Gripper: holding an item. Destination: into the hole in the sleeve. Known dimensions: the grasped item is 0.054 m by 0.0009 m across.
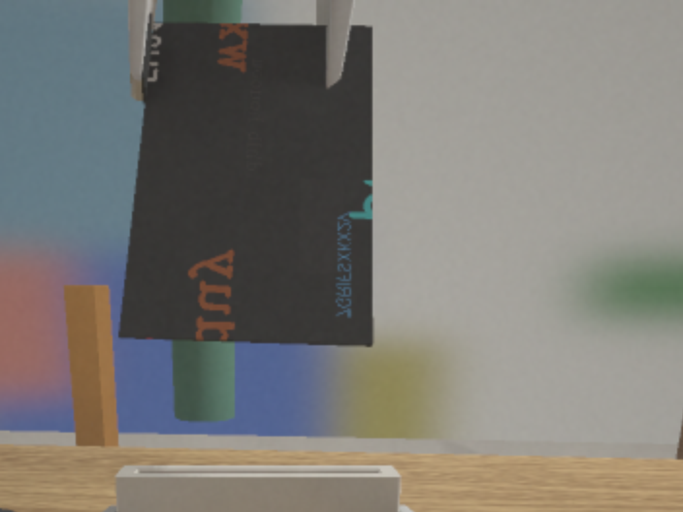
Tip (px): (244, 342)
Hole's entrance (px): (258, 470)
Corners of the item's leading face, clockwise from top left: (124, 337), (366, 345), (365, 347), (125, 339)
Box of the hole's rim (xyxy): [136, 469, 379, 472]
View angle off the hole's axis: 76.1°
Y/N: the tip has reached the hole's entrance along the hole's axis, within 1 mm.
No
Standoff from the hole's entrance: 30 mm
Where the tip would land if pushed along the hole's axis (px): (245, 478)
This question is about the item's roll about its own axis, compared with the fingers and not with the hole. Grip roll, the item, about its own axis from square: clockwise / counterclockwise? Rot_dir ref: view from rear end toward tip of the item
Clockwise
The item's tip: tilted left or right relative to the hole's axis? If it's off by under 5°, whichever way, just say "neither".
neither
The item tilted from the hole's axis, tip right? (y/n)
No
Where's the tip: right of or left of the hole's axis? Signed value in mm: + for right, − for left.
-3
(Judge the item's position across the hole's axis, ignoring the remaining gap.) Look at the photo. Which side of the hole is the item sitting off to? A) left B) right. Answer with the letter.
A
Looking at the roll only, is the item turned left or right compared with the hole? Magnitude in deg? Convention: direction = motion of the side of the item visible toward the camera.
Left, 1.8°
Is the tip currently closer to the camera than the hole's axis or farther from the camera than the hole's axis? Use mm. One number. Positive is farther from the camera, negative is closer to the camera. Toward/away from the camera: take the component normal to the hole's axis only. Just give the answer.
-7
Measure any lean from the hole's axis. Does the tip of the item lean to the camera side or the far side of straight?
It leans to the camera side, by 28.5°.
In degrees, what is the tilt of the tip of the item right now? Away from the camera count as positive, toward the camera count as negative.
-28.5°
